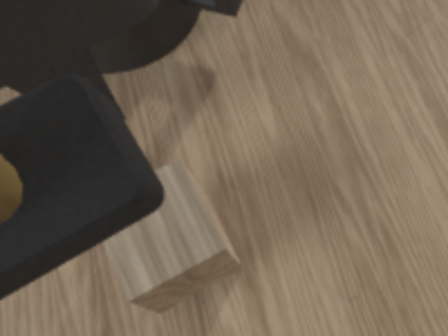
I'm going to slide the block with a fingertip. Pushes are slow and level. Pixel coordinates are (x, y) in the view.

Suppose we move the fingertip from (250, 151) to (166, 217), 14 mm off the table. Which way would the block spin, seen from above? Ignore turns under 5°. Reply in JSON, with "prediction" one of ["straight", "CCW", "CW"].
{"prediction": "CCW"}
